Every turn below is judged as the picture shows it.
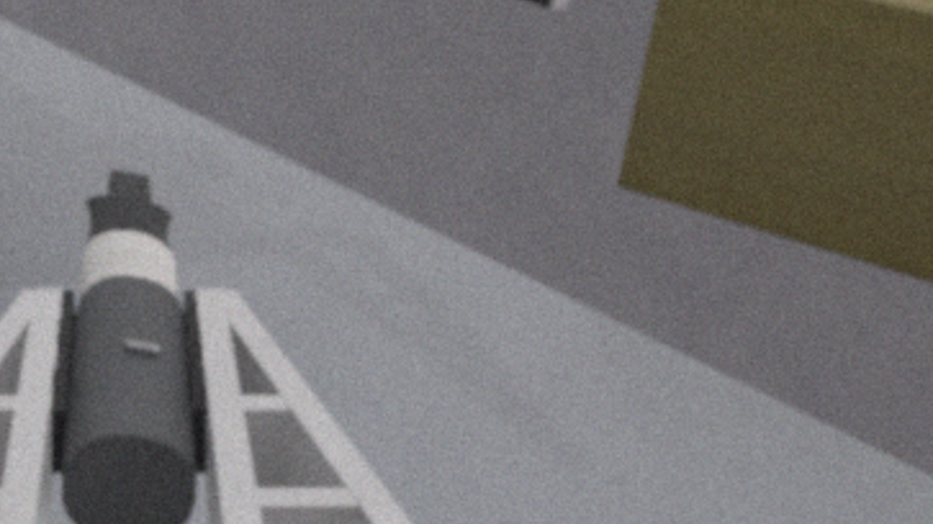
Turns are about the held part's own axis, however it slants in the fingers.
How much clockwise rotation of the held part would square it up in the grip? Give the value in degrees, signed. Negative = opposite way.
-11
